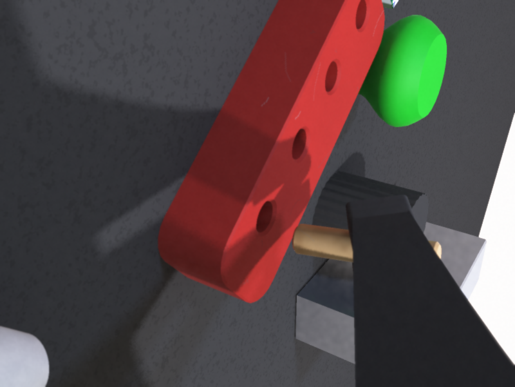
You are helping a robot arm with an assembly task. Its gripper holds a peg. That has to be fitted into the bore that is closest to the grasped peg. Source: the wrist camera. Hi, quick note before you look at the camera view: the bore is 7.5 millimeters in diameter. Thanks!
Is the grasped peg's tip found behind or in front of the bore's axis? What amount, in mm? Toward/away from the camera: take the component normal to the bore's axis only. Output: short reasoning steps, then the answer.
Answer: Tip at (297, 238), bore at (266, 217)
Gap along the axis ≈ 9.1 mm
Pushed straight in, it lands at (262, 226)
Its miss has a component of 1.2 px toward the viewer
Scale that way ≈ 1.98 px/mm
Offset = 1.2 / 1.98 = 0.6 mm
So: in front, 0.6 mm
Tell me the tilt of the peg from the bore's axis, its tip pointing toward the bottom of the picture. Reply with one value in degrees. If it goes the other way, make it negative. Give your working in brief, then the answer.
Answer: Tip at (297, 238)
10 mm back along its center line: (340, 244)
If it were straight, that would be at (338, 252)
The difference has a component of 7.9 px toward the top of the picture
At about 4.71 px/mm, that's 7.9 / 4.71 = 1.7 mm
Its back end leans asin(1.7 / 10) = 10° that way, so its tip points toward the bottom of the picture
So: 10
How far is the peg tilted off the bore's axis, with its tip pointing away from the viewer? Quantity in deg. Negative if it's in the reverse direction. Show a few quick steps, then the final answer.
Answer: If it were straight, the peg would be seen about 67° from end-on
It's seen about 67° from end-on
Its back end leans 67 - 67 = 0°
So: 0
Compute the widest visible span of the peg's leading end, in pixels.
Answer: 25 px
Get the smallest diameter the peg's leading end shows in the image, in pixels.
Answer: 10 px
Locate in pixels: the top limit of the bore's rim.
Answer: (272, 202)
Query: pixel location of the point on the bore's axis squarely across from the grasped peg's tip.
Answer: (301, 229)
